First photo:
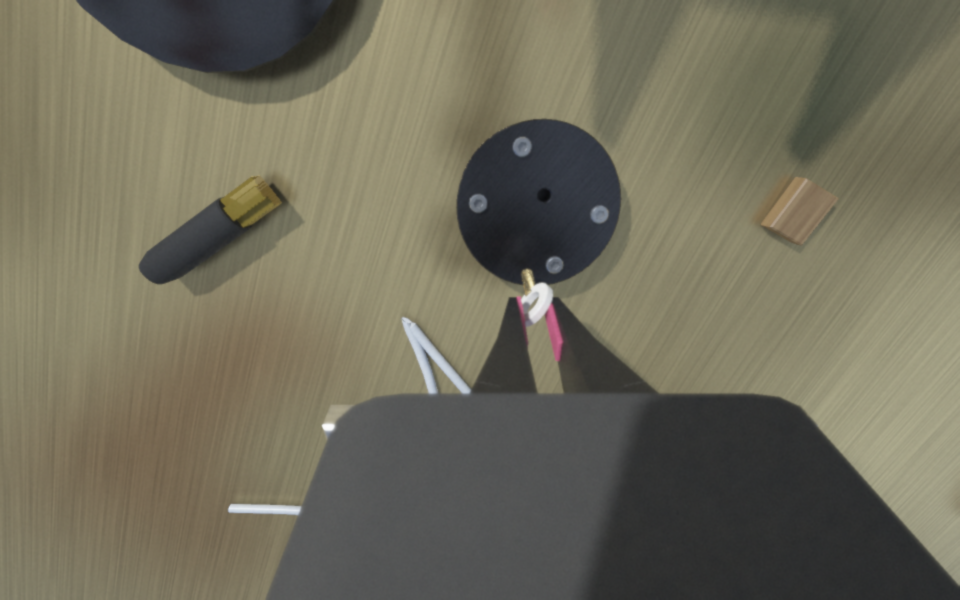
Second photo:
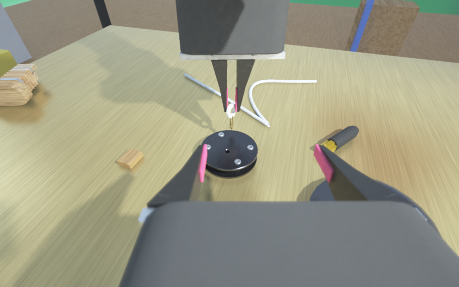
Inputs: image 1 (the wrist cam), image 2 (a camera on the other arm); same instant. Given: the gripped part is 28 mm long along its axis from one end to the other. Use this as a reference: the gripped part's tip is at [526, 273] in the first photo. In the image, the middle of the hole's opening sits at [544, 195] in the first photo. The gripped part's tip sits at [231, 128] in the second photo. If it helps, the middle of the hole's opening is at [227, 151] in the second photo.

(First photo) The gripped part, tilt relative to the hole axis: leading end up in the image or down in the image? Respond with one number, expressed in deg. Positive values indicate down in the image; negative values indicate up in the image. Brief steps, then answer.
Leading end at [526, 273]
20 mm back along its center line: [533, 303]
If it were straight, that would be at [534, 292]
The difference has a component of 10.9 px down in the image
At about 2.99 px/mm, that's 10.9 / 2.99 = 3.6 mm
Its back end leans asin(3.6 / 20) = 10° that way, so its leading end points up in the image
Final answer: -10
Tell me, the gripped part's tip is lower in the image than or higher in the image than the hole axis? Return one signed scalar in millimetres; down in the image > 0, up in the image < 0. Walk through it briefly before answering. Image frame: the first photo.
Leading end at [526, 273], hole at [544, 195]
Gap along the axis ≈ 6.8 mm
Pushed straight in, it lands at [524, 268]
Its miss has a component of 72.4 px down in the image
Scale that way ≈ 2.75 px/mm
Offset = 72.4 / 2.75 = 26.3 mm
Final answer: 26.3
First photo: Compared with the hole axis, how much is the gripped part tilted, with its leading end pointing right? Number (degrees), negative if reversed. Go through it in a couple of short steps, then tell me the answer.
Leading end at [526, 273]
20 mm back along its center line: [533, 303]
If it were straight, that would be at [534, 292]
The difference has a component of 1.1 px left
At about 3.19 px/mm, that's 1.1 / 3.19 = 0.3 mm
Its back end leans asin(0.3 / 20) = 1° that way, so its leading end points right
Final answer: 1
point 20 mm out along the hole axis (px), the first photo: [555, 203]
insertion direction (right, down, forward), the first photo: [-0.02, -0.36, 0.93]
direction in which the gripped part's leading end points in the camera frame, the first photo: [0.00, -0.52, 0.85]
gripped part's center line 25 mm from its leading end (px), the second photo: [231, 106]
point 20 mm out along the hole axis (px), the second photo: [227, 135]
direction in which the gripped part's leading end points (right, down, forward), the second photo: [0.00, 0.84, 0.54]
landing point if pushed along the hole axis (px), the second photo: [231, 133]
